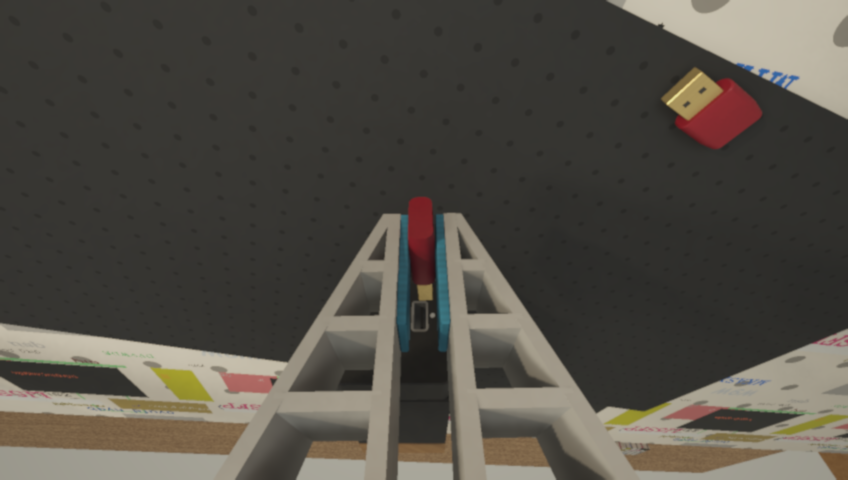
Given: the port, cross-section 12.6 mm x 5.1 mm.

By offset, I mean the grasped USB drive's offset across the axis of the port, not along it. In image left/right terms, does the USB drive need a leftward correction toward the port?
Yes
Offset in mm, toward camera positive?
8 mm
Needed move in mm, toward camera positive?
-8 mm
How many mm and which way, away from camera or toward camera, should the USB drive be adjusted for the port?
8 mm away from the camera.
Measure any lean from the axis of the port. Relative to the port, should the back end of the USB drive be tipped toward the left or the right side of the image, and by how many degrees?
Toward the right side, 2.5 degrees
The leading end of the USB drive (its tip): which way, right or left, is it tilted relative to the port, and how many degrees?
Right, 2.5°
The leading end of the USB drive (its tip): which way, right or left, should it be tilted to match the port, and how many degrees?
Left, 2.5°
